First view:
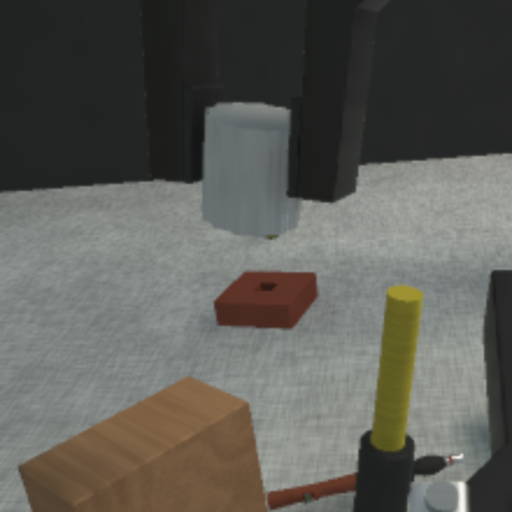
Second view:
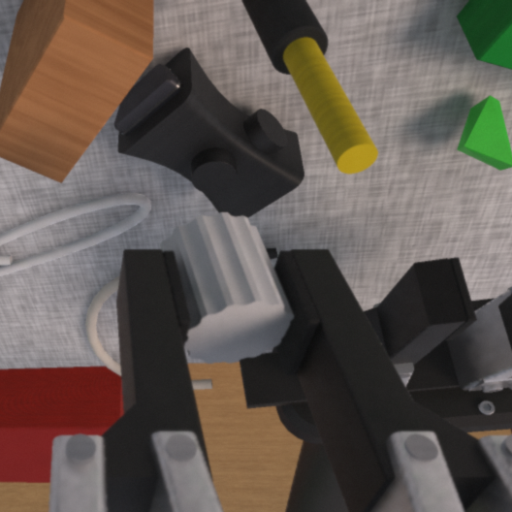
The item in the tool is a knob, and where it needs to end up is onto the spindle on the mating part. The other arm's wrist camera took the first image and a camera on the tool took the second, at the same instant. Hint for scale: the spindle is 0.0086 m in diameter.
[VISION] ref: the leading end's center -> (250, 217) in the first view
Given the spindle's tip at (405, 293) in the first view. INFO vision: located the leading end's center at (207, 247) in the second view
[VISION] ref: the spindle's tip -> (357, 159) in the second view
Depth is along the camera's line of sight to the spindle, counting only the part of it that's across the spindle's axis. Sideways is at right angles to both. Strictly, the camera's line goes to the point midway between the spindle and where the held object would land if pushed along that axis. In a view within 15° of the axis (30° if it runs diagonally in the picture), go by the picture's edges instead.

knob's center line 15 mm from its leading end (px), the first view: (255, 152)
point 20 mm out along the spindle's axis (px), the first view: (414, 211)
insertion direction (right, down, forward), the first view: [-0.09, 0.90, 0.43]
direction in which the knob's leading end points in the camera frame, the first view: [-0.13, 0.88, 0.45]
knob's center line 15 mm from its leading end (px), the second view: (226, 302)
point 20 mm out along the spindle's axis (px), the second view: (392, 224)
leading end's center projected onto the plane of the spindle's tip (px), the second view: (192, 197)
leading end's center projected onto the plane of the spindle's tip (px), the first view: (249, 280)
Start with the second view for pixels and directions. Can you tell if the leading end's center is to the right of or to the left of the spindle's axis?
left
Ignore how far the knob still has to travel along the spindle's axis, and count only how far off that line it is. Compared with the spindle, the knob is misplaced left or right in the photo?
Left
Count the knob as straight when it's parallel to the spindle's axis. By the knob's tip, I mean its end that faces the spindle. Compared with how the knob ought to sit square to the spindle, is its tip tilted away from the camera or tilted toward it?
Toward it
